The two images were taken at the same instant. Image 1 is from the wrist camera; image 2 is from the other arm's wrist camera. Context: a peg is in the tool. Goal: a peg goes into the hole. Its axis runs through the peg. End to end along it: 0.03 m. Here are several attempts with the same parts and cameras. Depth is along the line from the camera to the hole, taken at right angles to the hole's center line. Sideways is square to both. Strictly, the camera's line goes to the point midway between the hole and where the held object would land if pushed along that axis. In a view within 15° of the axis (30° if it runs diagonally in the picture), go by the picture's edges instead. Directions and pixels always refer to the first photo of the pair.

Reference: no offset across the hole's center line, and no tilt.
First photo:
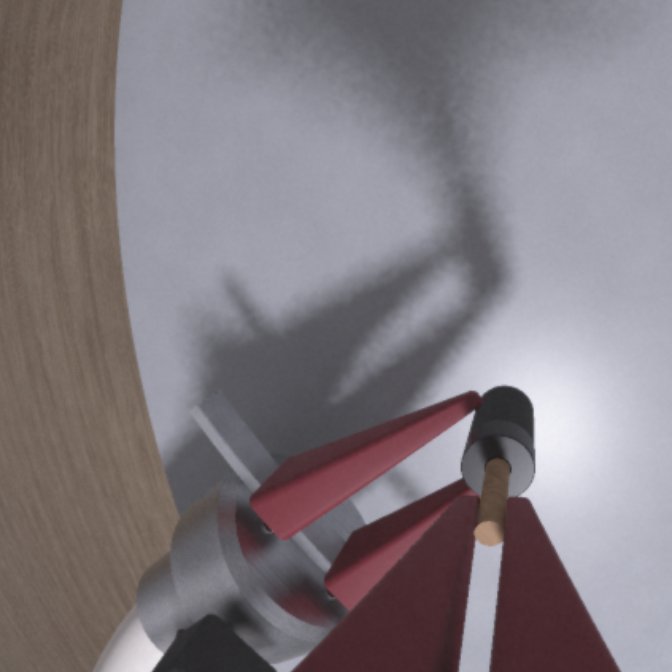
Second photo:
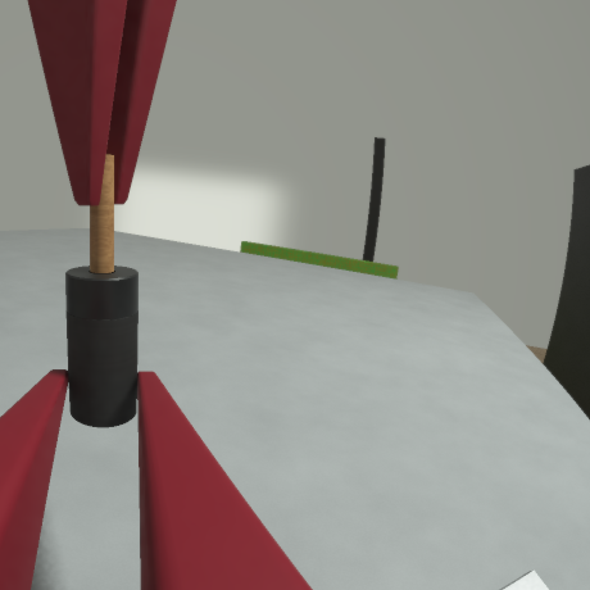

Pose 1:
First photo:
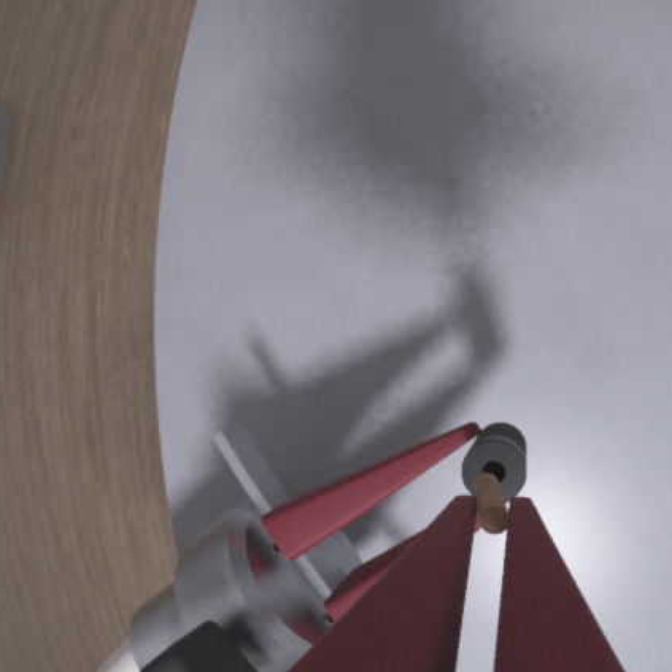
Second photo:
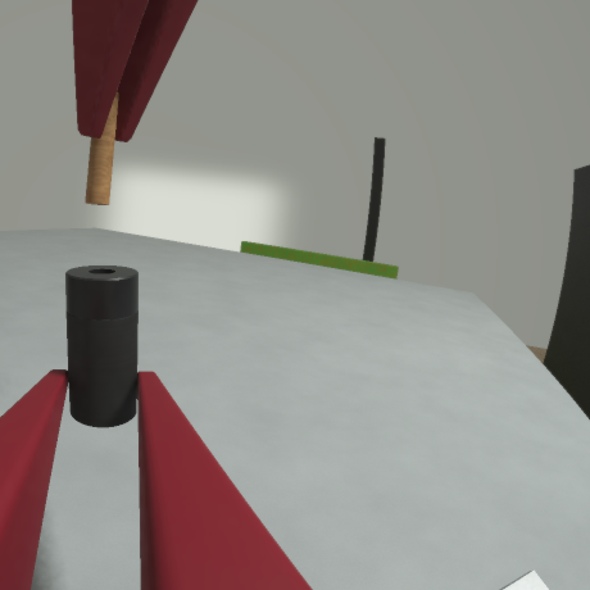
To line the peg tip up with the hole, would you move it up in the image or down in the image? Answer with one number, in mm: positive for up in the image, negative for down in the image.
-0.8
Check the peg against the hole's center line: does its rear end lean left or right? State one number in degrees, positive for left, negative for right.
-8
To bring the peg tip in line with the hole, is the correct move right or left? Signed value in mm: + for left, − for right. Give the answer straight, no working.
-0.9
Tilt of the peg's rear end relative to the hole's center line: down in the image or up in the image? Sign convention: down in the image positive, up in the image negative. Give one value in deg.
0
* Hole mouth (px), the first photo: (493, 472)

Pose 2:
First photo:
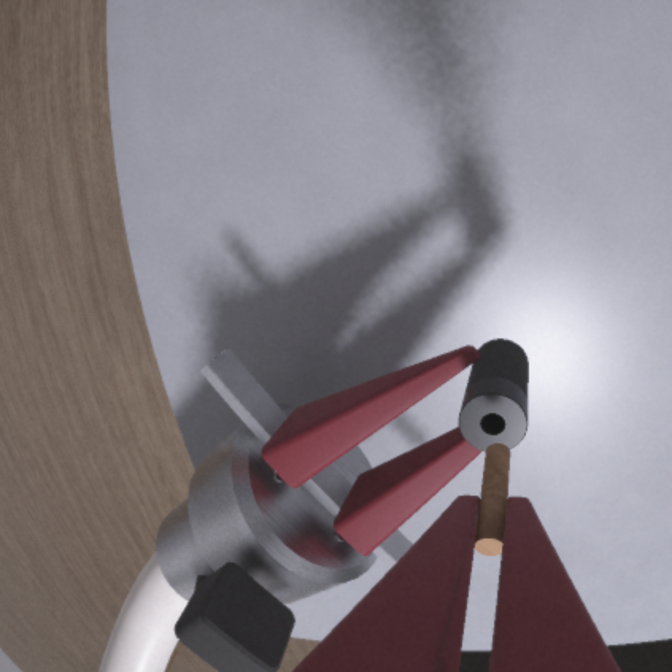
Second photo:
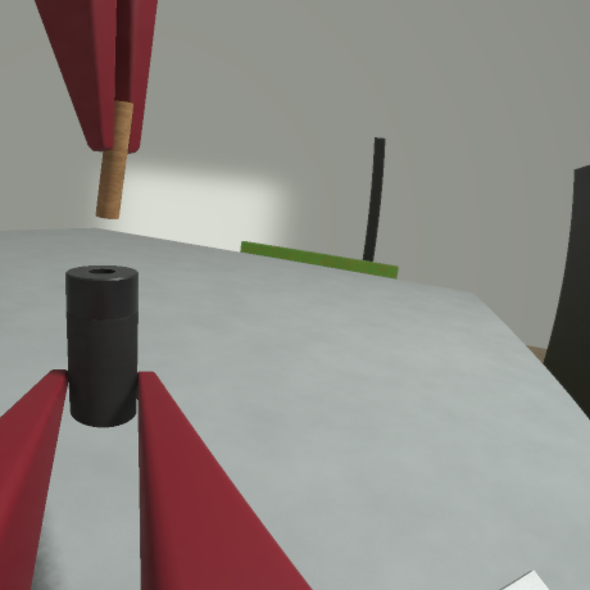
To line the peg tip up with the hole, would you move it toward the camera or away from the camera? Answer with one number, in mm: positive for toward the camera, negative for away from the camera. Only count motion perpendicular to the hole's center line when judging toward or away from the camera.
-0.3
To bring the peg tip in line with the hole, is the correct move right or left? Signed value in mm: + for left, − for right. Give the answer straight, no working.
2.2
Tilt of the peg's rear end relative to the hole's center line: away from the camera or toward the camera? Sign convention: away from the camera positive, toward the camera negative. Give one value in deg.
9
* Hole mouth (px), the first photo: (492, 424)

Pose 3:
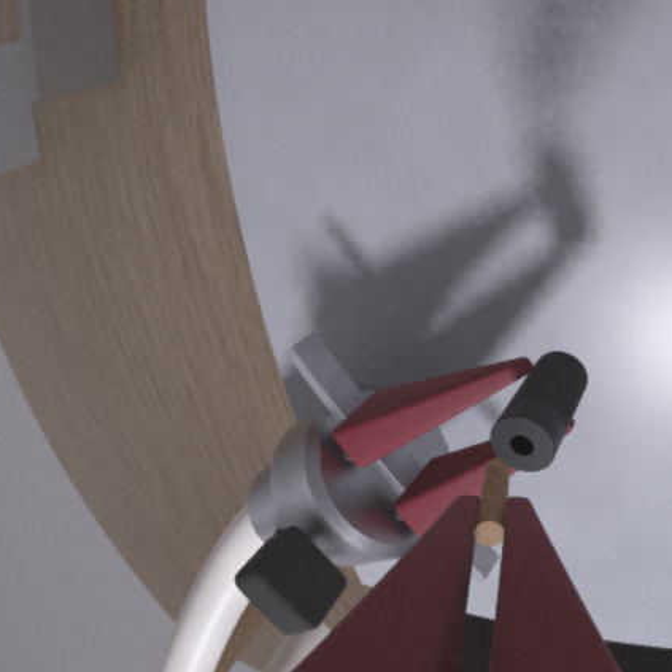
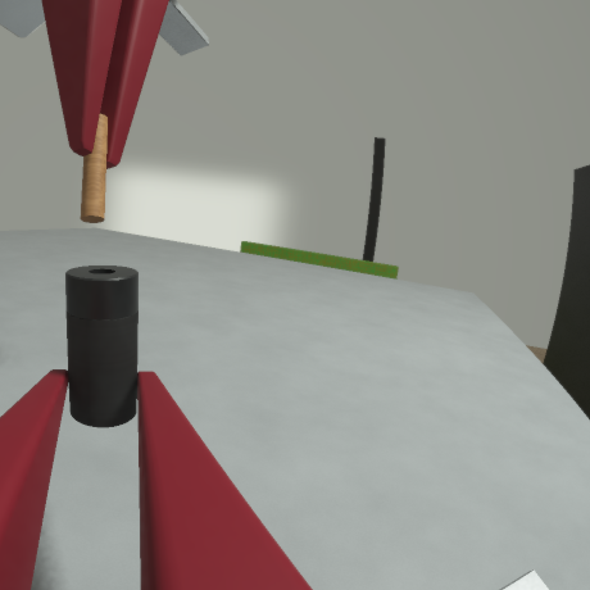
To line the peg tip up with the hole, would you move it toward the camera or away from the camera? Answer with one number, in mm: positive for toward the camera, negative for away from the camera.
-0.7
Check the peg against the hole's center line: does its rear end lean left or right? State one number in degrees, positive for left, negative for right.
-11
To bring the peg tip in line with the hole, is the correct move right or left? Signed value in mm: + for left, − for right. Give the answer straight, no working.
-2.3
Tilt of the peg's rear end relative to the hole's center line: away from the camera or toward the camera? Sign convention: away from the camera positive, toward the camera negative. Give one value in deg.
-19
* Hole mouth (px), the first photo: (521, 445)
